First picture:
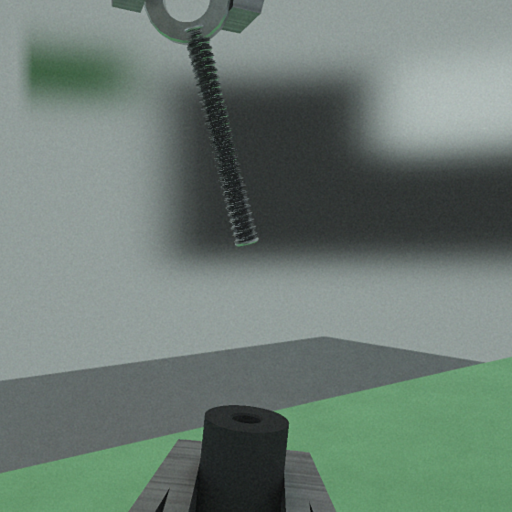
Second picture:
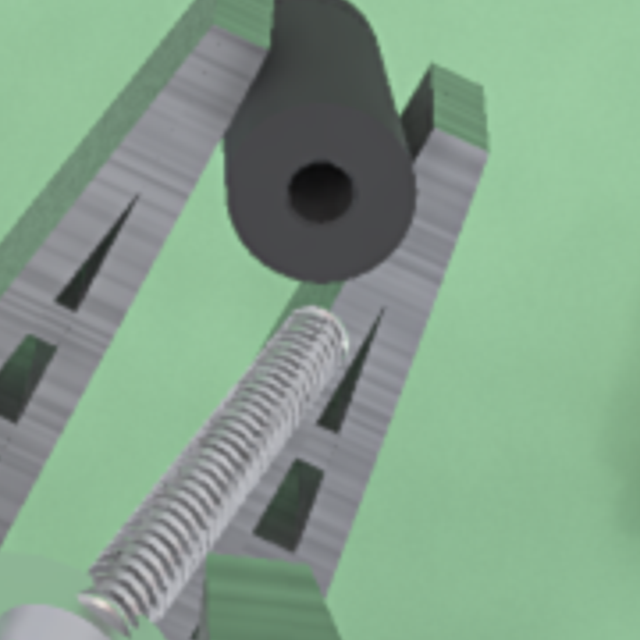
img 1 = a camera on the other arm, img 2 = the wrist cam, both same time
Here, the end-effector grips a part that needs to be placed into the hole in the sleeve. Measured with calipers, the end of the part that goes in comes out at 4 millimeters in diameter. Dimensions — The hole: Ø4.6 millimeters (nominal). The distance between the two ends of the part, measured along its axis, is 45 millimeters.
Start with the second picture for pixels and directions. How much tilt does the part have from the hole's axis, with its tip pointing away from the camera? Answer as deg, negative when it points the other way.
4
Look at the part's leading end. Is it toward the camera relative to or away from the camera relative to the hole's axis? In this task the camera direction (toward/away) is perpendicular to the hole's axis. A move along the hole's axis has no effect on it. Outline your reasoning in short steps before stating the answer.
The second picture: tip at [317, 336], hole at [321, 194]
The first picture: tip at [247, 243], hole at [246, 418]
Let g be the gap along the axis, d the offset away from the second picture's camera, and s the offset to the right in the second picture
s ≈ -1.6 mm
In the second picture it looks 8.0 mm out along the axis: 0.37 g + 0.93 d + 0.01 s = 8.0
In the first picture it looks 26.5 mm out along the axis: 0.96 g - 0.24 d + 0.17 s = 26.5
Solving: g = 27.3 mm, d = -2.3 mm
=> Toward
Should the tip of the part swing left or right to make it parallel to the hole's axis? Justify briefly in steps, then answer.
Tip at [317, 336]
30 mm back along its center line: [122, 596]
If it were straight, that would be at [357, 627]
The difference has a component of 229.5 px left
At about 21.89 px/mm, that's 229.5 / 21.89 = 10.5 mm
Its back end leans asin(10.5 / 30) = 20° that way, so its tip points right
=> Left
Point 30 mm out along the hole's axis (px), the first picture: [265, 228]
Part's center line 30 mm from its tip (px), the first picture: [200, 53]
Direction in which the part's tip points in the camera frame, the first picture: [0.24, 0.96, 0.15]
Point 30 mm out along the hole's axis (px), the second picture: [353, 392]
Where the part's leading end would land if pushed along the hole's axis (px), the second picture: [293, 164]
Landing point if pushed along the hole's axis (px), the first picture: [230, 414]
